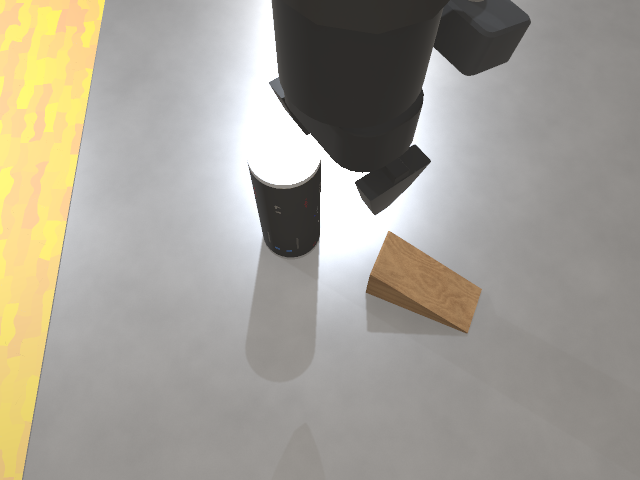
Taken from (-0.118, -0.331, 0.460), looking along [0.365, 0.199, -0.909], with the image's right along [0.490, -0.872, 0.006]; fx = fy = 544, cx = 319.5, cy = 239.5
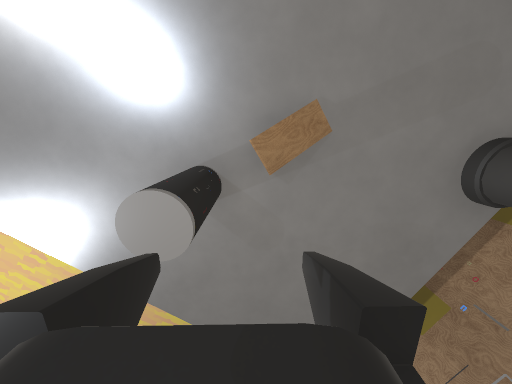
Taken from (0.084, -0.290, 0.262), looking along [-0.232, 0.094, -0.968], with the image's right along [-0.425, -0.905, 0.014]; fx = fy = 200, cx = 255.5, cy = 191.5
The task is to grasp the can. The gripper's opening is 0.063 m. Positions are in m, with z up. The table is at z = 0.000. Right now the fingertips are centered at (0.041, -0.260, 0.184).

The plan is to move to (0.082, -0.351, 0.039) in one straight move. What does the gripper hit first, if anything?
Nothing
